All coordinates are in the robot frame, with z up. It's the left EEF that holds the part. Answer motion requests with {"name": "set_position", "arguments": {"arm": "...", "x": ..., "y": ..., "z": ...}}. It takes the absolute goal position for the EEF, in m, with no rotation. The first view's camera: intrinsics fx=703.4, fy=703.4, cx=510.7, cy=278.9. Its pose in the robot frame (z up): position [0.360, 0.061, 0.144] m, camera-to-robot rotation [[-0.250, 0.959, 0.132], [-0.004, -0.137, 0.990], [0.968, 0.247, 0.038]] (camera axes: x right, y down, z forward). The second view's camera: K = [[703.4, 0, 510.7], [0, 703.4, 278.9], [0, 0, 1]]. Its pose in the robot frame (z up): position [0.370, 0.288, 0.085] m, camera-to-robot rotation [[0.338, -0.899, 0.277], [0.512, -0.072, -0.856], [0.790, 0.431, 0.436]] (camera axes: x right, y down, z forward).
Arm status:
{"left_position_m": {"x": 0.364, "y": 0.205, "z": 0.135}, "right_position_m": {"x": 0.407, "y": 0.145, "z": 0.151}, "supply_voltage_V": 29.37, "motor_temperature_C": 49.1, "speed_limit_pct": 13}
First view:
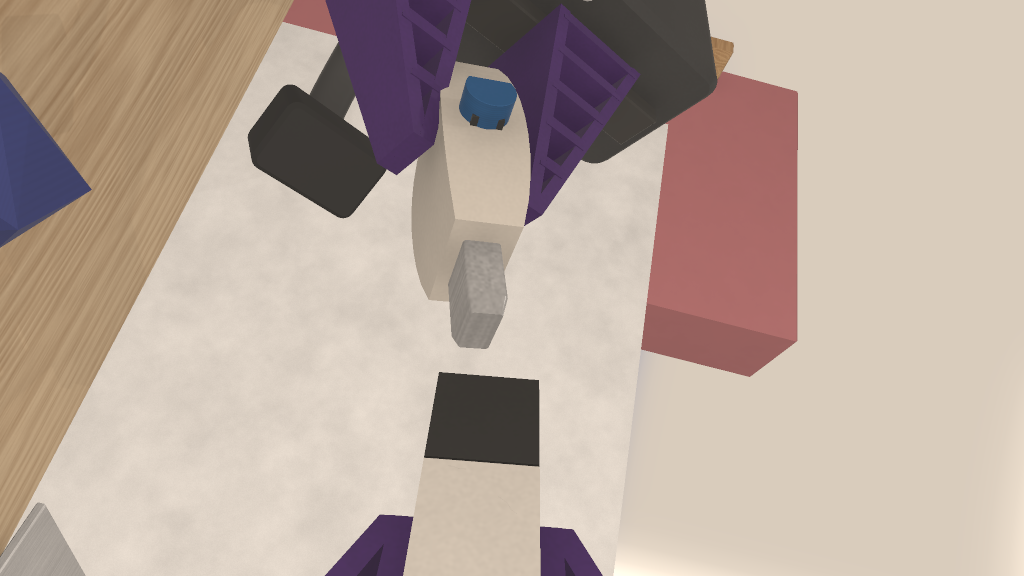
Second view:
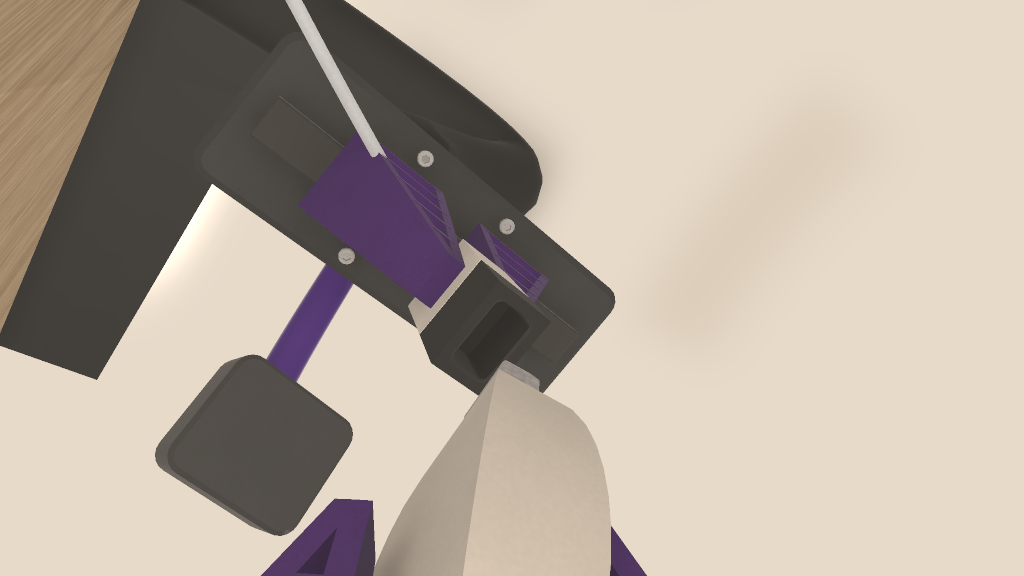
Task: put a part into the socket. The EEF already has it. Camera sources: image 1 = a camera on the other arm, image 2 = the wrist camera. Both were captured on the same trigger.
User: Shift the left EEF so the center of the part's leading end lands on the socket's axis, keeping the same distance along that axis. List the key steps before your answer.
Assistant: Now at {"x": 0.364, "y": 0.205, "z": 0.135}
Move by {"x": 0.002, "y": 0.001, "z": 0.003}
x: 0.364 + 0.002 = 0.366
y: 0.205 + 0.001 = 0.206
z: 0.135 + 0.003 = 0.138
Answer: {"name": "set_position", "arguments": {"arm": "left", "x": 0.366, "y": 0.206, "z": 0.138}}
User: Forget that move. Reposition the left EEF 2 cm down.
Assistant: {"name": "set_position", "arguments": {"arm": "left", "x": 0.364, "y": 0.205, "z": 0.115}}
